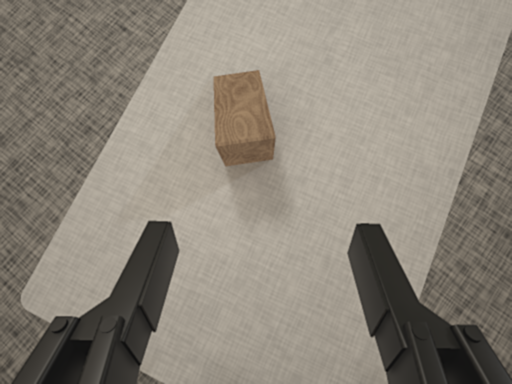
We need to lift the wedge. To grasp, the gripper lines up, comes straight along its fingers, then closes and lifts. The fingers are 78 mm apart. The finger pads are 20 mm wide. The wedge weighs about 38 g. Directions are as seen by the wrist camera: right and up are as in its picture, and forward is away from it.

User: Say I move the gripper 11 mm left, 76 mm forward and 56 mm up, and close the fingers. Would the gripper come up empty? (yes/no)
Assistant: no

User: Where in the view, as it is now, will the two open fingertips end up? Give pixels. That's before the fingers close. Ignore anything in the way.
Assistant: [190, 141] and [299, 141]
